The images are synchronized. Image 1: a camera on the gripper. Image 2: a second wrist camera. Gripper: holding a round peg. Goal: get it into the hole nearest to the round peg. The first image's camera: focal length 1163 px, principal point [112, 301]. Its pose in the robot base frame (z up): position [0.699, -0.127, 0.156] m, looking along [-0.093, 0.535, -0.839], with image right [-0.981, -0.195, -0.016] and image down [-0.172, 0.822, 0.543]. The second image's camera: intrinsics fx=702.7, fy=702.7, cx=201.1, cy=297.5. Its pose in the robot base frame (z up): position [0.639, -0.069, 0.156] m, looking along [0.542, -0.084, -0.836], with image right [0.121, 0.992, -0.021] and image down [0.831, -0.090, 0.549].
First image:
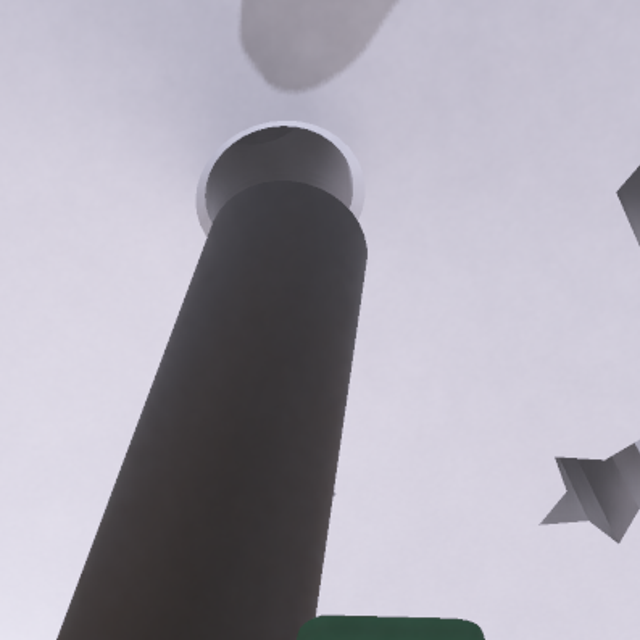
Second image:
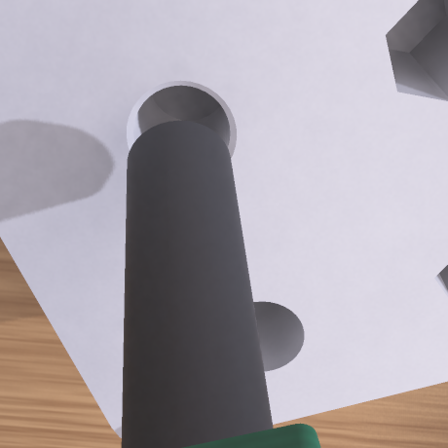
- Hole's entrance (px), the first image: [280, 198]
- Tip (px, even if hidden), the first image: [289, 240]
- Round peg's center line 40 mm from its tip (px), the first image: [208, 556]
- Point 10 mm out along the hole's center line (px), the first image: [291, 251]
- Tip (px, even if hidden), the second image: [178, 157]
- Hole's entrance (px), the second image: [181, 136]
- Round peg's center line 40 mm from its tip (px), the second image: [194, 395]
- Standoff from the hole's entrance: 8.2 mm
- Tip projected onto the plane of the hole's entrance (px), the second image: [181, 136]
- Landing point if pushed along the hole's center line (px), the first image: [279, 198]

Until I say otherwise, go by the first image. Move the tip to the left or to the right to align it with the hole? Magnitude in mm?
0.0 mm

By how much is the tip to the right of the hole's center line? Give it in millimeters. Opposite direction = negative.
0.0

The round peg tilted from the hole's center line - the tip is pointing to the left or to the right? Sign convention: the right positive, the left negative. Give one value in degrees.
13

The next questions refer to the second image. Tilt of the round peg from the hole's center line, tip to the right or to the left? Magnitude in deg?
Left, 6°

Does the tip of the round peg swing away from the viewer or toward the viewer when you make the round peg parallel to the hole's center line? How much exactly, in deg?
Away, 12°
